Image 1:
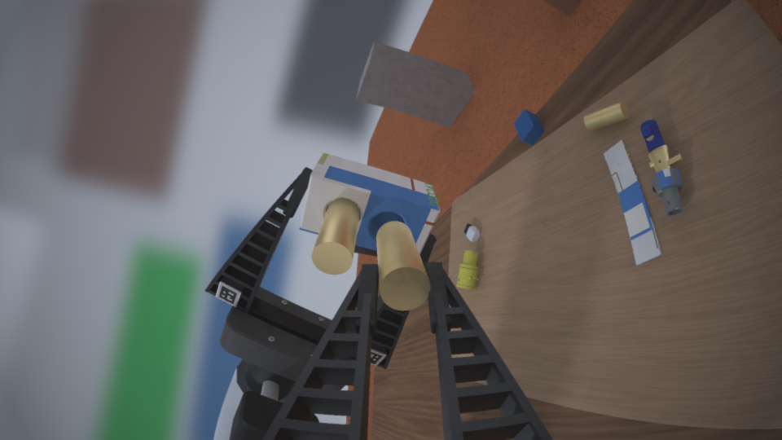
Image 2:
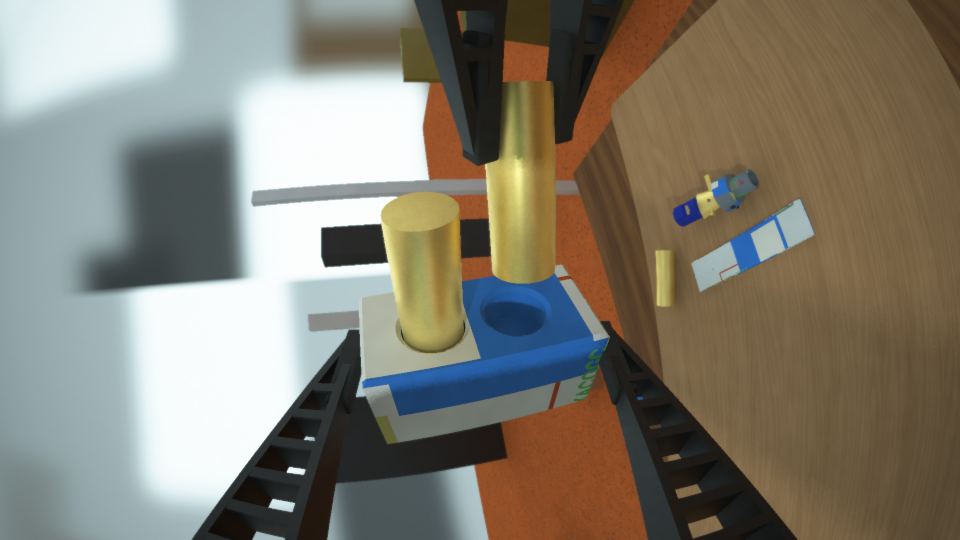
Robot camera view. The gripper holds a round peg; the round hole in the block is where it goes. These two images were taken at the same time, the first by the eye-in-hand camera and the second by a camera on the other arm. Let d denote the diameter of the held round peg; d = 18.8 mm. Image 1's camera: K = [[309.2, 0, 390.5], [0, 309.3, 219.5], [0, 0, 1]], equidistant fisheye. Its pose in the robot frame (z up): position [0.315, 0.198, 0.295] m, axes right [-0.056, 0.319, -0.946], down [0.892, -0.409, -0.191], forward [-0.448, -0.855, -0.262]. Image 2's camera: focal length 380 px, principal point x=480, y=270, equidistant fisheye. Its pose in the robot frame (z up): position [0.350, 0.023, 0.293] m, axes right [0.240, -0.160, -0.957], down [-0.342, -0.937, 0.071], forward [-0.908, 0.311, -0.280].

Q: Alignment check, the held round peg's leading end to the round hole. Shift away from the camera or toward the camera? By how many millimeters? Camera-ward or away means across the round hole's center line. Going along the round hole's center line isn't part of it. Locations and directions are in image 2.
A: toward, 3.9 mm

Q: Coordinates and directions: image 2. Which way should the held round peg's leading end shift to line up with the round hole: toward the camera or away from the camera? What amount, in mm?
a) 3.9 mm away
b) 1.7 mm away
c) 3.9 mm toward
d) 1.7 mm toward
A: c
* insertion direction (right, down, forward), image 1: [-0.01, -0.51, 0.86]
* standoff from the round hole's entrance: 13.5 mm
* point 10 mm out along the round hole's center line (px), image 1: x=387, y=237

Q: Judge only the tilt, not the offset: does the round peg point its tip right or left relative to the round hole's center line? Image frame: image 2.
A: right

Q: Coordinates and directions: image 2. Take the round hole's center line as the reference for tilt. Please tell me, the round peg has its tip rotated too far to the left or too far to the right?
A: Too far to the right.

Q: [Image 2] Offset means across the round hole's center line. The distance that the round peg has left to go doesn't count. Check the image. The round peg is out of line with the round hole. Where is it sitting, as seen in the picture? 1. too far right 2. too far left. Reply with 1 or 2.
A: 1

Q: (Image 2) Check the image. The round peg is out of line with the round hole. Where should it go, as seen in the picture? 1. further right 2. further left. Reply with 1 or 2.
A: 2

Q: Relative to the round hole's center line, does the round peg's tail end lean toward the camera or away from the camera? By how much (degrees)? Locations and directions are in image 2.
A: away, 12°
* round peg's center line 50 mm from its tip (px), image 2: x=517, y=93
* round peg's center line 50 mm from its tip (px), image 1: x=404, y=285
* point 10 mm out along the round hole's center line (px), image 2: x=518, y=285
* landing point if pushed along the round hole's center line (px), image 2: x=520, y=301
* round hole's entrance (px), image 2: x=515, y=309
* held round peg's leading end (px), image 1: x=394, y=238
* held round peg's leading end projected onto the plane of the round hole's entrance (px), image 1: x=393, y=224
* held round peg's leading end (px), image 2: x=523, y=268
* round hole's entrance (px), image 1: x=387, y=227

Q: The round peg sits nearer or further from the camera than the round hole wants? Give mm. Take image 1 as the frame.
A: Nearer, 2.1 mm.

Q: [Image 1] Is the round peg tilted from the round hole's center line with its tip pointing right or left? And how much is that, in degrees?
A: left, 4°

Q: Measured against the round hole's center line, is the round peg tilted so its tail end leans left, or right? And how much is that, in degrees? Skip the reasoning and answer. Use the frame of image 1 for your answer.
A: right, 4°
